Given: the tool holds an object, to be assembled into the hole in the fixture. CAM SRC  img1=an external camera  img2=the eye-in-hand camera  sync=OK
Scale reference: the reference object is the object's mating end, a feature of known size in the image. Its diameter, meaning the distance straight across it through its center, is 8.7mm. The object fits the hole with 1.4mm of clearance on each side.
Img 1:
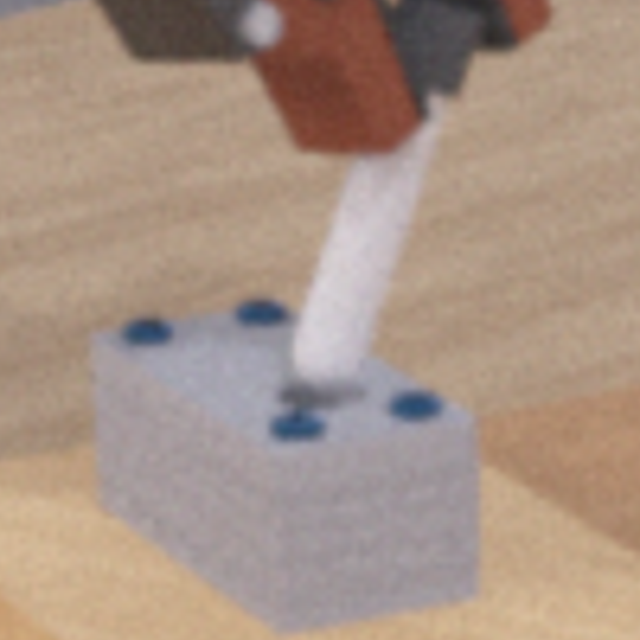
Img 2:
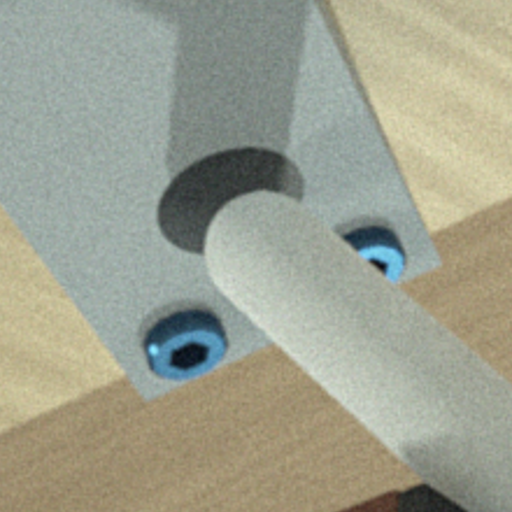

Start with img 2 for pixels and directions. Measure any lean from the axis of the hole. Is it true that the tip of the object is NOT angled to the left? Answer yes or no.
no
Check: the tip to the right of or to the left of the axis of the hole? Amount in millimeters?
0 mm
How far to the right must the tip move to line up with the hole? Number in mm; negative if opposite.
0
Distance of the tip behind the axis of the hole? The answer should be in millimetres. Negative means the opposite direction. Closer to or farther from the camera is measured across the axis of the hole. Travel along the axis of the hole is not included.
0
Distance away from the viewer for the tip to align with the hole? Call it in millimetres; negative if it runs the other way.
0
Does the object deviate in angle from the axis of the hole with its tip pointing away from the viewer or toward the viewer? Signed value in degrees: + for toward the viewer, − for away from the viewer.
-2.2
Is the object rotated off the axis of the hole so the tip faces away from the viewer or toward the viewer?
away
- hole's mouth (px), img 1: (320, 395)
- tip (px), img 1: (318, 385)
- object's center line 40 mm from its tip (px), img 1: (421, 71)
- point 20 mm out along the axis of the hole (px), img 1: (315, 236)
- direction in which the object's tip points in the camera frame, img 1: [-0.31, 0.93, 0.20]
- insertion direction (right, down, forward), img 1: [0.04, 0.93, 0.35]
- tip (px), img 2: (231, 220)
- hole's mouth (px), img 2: (231, 202)
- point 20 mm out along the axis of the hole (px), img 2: (301, 402)
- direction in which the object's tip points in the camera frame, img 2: [-0.66, -0.46, 0.59]
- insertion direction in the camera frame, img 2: [-0.35, -0.65, 0.68]
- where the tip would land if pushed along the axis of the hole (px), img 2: (226, 207)
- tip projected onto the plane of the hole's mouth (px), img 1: (318, 396)
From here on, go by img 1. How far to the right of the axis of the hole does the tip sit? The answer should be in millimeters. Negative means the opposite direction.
0
